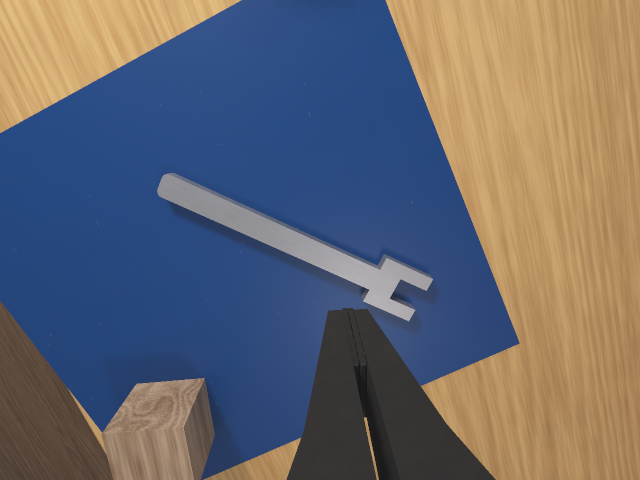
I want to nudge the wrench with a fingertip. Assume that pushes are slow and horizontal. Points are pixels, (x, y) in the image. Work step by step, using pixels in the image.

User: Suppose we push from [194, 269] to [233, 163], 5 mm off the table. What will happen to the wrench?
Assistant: Center of mass: [308, 248]
Looking along the push, its line passes 73 mm left of the center of mass.
Pushing on the left turns it clockwise.
Answer: It slides, and turns clockwise by about 25° (seen from above).
